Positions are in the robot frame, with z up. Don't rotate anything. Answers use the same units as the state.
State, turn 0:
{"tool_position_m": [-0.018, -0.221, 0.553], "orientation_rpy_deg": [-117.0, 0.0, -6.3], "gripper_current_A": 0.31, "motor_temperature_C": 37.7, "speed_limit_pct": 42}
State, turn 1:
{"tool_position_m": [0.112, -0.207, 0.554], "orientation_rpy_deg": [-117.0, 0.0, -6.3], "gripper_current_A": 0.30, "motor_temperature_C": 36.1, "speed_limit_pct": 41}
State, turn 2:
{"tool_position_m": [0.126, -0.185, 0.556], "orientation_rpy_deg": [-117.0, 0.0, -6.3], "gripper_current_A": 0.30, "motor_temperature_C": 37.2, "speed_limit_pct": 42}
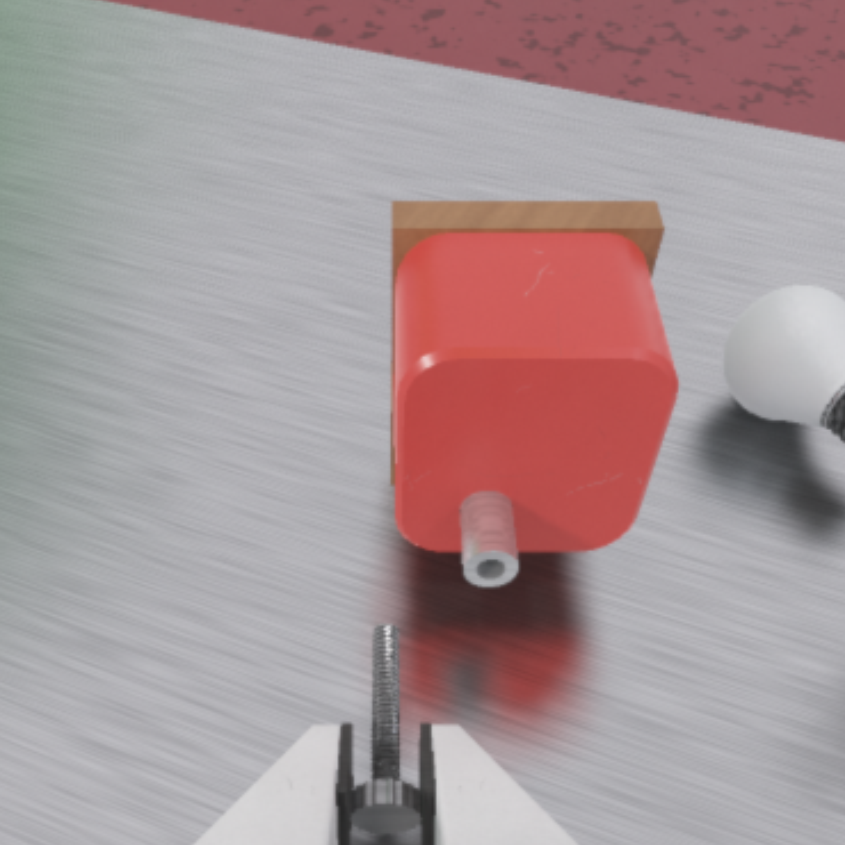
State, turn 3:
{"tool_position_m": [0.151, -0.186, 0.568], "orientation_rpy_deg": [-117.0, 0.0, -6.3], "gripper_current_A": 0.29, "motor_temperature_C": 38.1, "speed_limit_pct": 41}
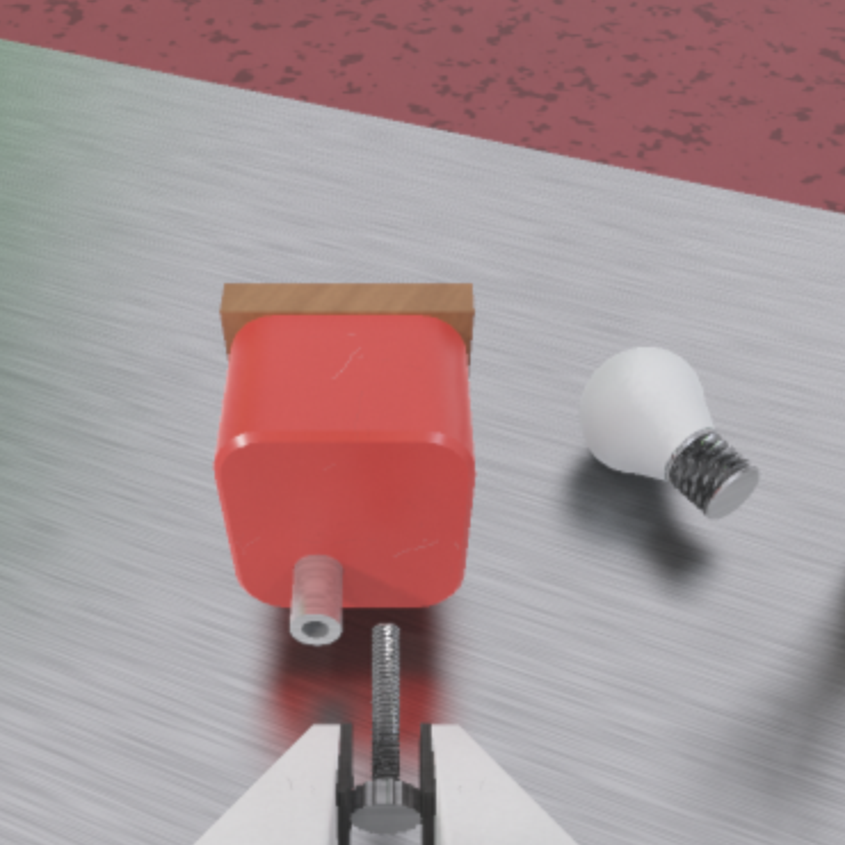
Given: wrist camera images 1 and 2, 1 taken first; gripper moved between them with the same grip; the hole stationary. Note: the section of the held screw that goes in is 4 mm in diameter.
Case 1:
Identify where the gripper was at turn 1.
[0.112, -0.207, 0.554]
